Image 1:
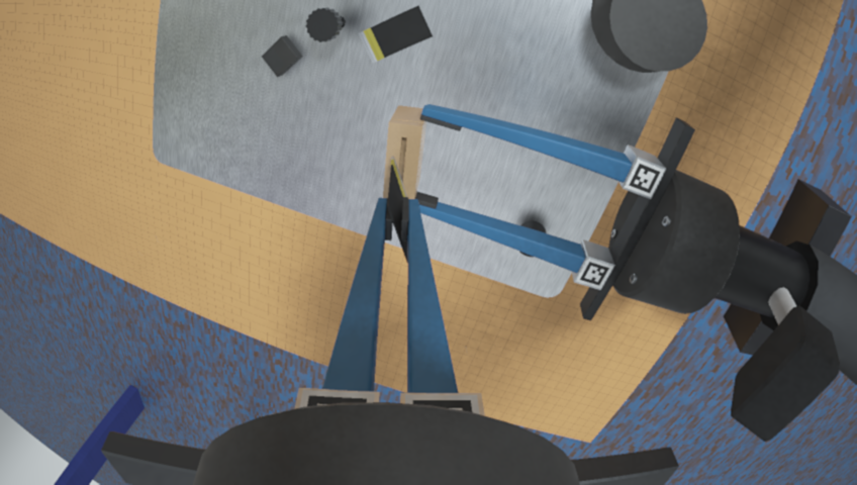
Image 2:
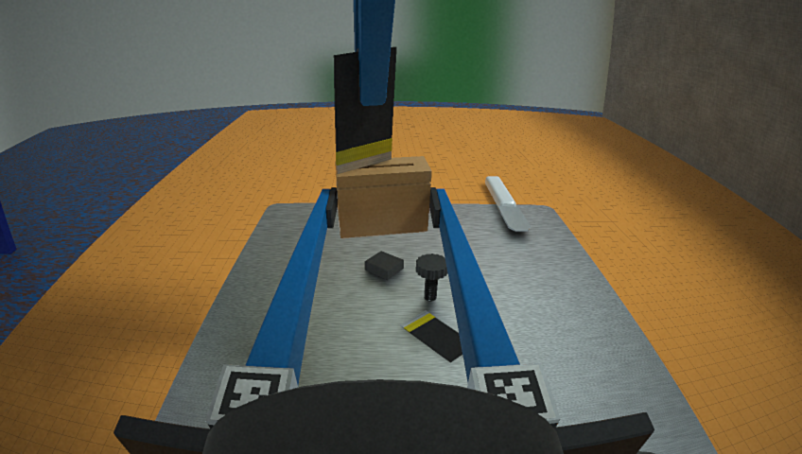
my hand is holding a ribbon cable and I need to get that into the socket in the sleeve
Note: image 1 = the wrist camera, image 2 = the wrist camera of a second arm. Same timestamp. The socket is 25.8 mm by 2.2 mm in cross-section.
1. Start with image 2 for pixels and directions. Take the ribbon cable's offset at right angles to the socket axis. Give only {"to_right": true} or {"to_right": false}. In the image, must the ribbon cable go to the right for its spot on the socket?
{"to_right": true}

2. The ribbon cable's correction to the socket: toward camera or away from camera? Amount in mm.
Away from camera, 1.2 mm.

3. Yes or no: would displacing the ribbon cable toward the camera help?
No

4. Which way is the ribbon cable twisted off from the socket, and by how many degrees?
Counterclockwise, 22°

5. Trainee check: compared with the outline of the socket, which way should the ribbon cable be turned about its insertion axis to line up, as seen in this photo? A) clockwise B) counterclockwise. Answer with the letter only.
A

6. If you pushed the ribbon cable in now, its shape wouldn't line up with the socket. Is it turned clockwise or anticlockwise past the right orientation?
It's turned anticlockwise past it.

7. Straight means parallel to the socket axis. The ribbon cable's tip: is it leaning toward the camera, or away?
away

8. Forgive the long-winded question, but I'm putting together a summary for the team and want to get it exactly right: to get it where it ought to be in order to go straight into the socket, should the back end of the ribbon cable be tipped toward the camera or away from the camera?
Away

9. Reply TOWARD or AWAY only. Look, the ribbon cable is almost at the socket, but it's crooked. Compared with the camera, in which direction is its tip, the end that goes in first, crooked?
AWAY

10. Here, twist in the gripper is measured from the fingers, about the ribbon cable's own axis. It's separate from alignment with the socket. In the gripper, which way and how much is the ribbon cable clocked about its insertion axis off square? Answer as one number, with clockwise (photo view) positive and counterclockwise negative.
-19°
